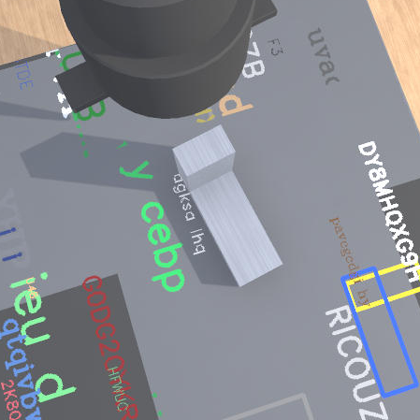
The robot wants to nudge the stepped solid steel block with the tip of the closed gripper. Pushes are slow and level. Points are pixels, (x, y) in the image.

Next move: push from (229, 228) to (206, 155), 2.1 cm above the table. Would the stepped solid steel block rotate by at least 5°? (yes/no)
no
